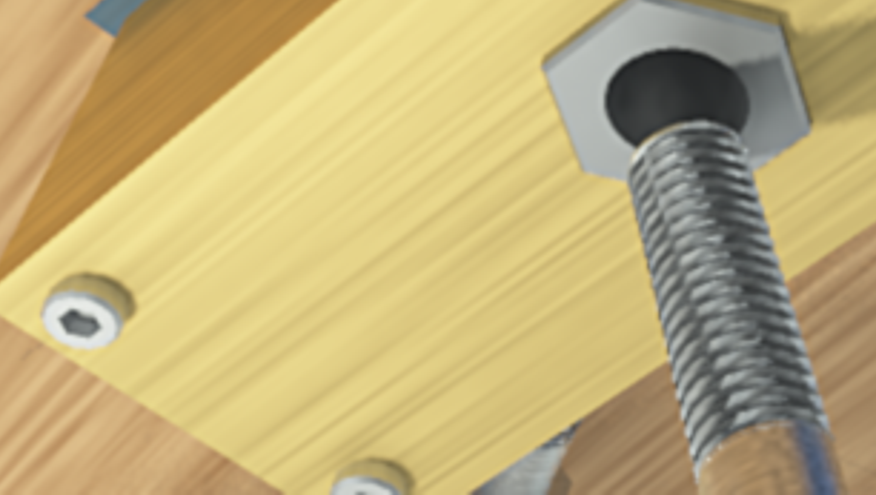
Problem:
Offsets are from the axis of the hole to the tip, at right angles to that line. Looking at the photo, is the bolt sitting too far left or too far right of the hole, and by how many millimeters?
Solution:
Too far right, 1.0 mm
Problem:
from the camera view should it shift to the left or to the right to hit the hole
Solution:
to the left
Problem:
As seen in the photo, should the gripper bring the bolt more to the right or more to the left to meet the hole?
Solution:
It should bring it more to the left.
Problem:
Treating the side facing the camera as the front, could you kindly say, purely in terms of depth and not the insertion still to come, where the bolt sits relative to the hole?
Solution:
Behind it
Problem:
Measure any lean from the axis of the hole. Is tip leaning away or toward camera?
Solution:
toward
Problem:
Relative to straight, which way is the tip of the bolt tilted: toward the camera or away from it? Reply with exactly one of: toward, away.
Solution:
toward
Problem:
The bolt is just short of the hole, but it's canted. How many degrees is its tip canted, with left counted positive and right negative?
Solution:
+16°
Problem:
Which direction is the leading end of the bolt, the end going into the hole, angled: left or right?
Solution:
left
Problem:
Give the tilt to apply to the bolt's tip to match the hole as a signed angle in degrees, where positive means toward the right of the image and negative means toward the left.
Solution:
+16°
